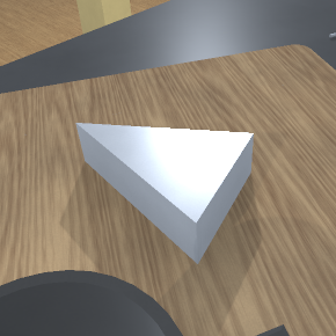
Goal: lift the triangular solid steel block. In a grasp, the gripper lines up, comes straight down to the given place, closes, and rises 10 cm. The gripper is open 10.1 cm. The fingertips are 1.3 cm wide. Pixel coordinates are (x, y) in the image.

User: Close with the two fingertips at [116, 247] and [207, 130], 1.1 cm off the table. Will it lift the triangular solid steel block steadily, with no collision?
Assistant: Yes
